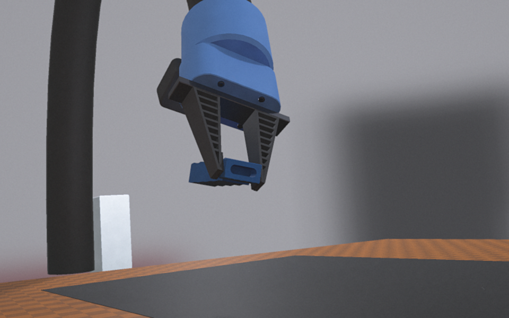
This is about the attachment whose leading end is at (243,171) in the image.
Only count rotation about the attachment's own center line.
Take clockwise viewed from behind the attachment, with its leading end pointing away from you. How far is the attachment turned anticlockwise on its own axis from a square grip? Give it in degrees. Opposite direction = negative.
-5.4
